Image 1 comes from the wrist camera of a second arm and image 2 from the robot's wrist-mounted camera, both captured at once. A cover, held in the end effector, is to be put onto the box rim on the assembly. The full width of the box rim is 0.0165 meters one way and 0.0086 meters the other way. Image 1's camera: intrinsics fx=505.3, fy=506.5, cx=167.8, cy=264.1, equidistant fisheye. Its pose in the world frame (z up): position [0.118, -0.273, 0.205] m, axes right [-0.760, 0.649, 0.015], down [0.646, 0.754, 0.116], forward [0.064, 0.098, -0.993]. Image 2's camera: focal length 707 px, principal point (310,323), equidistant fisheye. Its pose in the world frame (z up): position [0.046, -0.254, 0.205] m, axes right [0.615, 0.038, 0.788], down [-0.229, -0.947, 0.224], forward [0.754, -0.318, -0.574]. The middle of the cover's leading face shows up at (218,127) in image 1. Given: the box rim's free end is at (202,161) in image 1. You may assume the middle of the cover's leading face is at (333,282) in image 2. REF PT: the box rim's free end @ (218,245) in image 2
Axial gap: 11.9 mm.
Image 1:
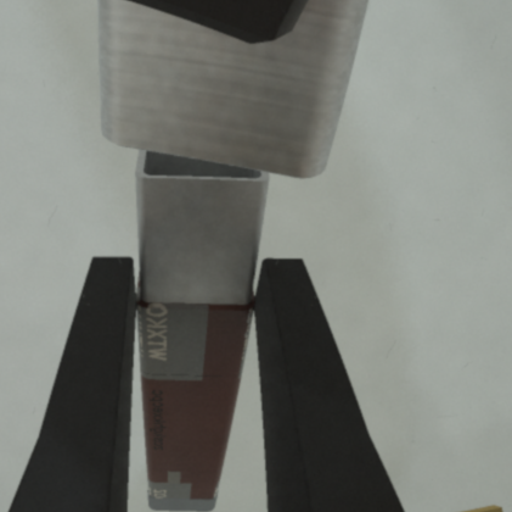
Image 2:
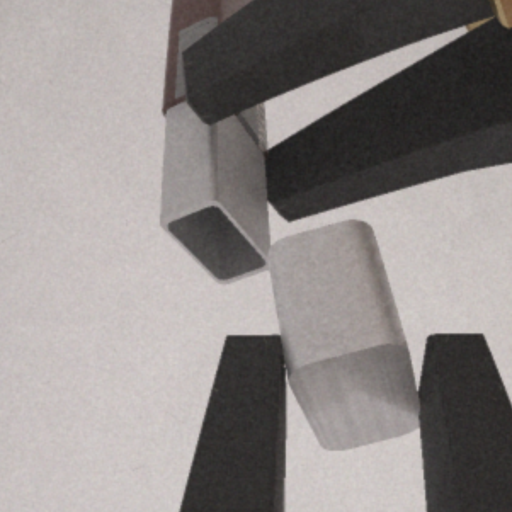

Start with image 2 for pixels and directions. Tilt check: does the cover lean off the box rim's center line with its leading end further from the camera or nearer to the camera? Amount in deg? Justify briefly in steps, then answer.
Leading end at (333,282)
10 mm back along its center line: (350,355)
If it were straight, that would be at (343,360)
The difference has a component of 3.5 px nearer to the camera
At about 4.63 px/mm, that's 3.5 / 4.63 = 0.8 mm
Its back end leans asin(0.8 / 10) = 5° that way, so its leading end points further from the camera
=> Further, 5°

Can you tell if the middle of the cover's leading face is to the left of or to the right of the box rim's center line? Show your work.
Leading end at (333,282), box rim at (218,245)
Gap along the axis ≈ 11.9 mm
Pushed straight on, it lands at (322,204)
Its miss has a component of 107.0 px to the right
Scale that way ≈ 7.91 px/mm
Offset = 107.0 / 7.91 = 13.5 mm
=> Right

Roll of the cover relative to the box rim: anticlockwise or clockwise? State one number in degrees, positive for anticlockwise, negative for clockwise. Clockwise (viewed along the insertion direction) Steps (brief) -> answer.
Across its leading end, its midline runs from (284,296) to (382,269)
Matched to the box rim, that would run from (287,301) to (380,263)
So it's rolled about 11° clockwise
=> -11

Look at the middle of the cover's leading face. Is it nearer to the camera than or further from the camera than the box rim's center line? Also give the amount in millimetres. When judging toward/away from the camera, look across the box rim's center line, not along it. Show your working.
Image 2: leading end at (333,282), box rim at (218,245)
Image 1: leading end at (218,127), box rim at (202,161)
Let g be the gap along the axis, d the offset away from image 2's camera, and s the offset to the right in image 2
s ≈ 13.5 mm
In image 2 it looks 4.5 mm out along the axis: 0.78 g + 0.62 d - 0.06 s = 4.5
In image 1 it looks 1.3 mm across the axis (right is positive): -0.93 d - 0.36 s = 1.3
Solving: g = 12.1 mm, d = -6.6 mm
=> Nearer, 6.6 mm

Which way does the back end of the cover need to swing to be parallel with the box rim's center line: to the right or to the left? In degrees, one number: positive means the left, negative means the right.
4

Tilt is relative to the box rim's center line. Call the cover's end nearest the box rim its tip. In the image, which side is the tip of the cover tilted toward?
Left

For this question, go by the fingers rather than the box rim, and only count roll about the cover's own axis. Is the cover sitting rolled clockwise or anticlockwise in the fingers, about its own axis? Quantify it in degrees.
Anticlockwise, 12°
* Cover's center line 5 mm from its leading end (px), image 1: (224,77)
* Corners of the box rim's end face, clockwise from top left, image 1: (139,144), (262,148), (271,181), (134,177)
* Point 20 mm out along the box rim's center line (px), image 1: (208,4)
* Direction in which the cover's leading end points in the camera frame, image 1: [-0.04, 0.69, 0.72]
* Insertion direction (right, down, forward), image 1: [-0.01, 0.75, 0.66]
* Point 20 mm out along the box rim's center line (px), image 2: (222,382)
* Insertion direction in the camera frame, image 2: [-0.09, -0.85, 0.53]
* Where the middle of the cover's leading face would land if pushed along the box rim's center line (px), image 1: (211,233)

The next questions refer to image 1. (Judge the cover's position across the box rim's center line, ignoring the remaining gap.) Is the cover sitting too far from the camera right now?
No

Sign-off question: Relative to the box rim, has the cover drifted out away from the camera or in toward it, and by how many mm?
In toward the camera, 15.0 mm

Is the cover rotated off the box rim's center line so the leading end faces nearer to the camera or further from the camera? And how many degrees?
Further, 5°

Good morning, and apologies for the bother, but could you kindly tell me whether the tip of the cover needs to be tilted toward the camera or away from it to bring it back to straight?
Toward
